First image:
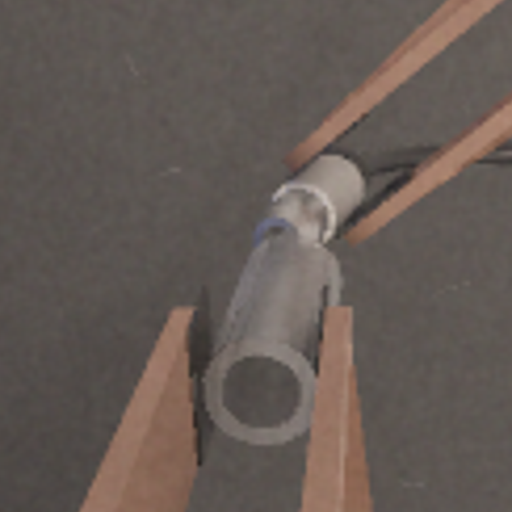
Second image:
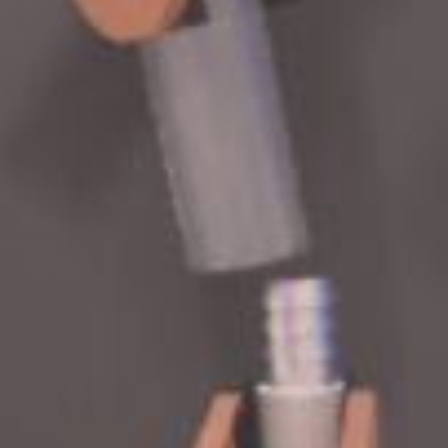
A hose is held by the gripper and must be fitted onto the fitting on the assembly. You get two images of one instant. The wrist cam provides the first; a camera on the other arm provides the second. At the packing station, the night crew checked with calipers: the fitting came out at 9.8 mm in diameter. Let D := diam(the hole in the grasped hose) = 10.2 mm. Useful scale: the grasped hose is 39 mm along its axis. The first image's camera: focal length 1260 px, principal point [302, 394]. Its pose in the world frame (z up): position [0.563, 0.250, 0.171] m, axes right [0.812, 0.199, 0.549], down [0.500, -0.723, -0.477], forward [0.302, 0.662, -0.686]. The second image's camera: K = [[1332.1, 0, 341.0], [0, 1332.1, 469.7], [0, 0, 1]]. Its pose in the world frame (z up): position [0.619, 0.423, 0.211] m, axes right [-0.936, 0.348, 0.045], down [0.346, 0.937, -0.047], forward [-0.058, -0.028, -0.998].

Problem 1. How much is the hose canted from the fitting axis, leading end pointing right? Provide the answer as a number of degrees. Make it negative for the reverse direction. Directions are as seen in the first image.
-10

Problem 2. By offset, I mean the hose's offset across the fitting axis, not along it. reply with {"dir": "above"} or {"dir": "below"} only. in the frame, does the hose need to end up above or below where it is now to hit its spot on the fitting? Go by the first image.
{"dir": "above"}

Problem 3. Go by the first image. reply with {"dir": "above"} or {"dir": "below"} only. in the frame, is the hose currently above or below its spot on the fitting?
{"dir": "below"}

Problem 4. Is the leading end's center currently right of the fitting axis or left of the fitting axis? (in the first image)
Right

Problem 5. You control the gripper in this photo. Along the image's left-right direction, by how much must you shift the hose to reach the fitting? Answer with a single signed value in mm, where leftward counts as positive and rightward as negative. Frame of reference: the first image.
+3 mm

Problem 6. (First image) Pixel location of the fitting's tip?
[277, 241]

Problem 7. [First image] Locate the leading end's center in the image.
[292, 279]

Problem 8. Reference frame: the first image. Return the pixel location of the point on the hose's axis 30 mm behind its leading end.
[269, 362]

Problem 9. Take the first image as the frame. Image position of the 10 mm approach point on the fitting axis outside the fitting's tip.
[256, 261]

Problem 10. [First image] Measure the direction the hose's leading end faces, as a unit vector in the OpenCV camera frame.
[0.10, -0.44, 0.89]

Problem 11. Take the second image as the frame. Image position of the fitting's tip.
[298, 278]

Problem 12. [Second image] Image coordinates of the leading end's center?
[250, 258]

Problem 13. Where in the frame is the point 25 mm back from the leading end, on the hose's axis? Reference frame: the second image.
[205, 50]

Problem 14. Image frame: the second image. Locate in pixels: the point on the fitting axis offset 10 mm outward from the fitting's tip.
[294, 195]

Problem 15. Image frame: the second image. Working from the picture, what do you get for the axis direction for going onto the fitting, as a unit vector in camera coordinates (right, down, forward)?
[0.04, 0.98, 0.21]

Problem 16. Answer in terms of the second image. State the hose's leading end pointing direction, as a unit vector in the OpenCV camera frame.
[0.19, 0.93, 0.31]

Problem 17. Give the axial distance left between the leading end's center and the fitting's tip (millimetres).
3 mm

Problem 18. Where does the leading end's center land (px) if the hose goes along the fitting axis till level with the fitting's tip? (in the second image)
[251, 279]

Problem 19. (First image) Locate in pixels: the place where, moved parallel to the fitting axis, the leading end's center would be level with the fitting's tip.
[297, 274]

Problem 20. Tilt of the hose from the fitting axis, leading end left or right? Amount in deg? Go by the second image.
Right, 9°

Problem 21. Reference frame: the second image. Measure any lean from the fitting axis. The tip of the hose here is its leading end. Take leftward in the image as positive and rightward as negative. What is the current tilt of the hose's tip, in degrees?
-9°
